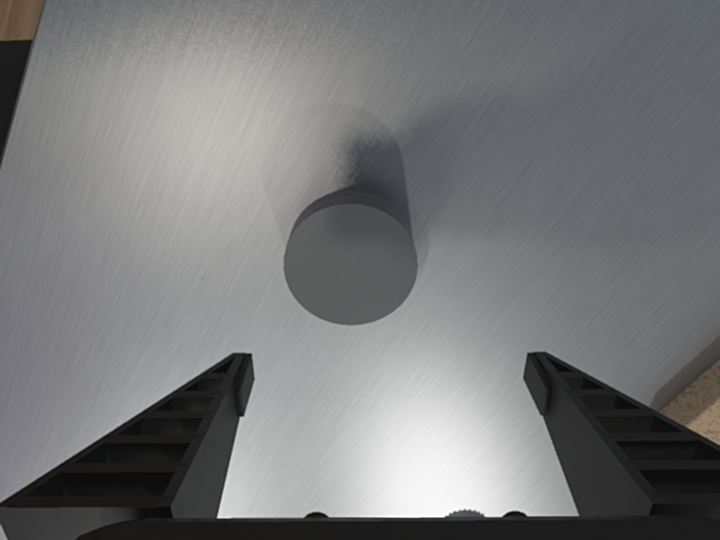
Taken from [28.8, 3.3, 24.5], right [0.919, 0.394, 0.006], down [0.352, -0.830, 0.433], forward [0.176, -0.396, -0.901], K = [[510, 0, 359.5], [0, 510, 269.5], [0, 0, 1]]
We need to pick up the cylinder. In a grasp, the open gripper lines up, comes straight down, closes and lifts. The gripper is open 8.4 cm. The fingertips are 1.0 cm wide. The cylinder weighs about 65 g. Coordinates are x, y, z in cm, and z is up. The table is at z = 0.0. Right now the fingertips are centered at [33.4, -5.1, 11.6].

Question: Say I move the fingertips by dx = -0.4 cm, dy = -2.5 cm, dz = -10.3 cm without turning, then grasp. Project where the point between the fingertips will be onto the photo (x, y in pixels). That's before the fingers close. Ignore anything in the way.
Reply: [351, 278]

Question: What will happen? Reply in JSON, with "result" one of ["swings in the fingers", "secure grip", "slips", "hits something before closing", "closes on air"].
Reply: {"result": "secure grip"}
